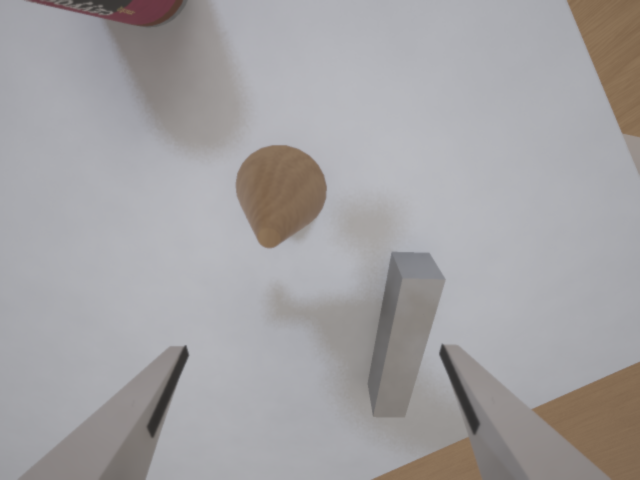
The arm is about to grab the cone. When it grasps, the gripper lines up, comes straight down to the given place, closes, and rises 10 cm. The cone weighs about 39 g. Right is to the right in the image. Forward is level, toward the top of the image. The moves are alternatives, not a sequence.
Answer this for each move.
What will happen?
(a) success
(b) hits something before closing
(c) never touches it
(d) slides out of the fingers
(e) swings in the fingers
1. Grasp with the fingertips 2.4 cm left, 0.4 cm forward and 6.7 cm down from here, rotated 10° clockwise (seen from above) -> d
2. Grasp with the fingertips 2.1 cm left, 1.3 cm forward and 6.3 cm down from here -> a
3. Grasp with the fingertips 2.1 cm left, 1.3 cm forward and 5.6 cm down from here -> a
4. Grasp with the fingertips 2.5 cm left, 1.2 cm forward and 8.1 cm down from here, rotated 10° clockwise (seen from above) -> a
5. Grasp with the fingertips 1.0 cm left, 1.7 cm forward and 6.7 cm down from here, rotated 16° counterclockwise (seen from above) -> a
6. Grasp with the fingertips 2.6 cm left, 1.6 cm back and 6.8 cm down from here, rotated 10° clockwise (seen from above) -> c
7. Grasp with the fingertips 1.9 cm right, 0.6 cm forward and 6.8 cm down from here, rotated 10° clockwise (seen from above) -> b
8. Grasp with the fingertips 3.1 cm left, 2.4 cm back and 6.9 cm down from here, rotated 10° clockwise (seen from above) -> c
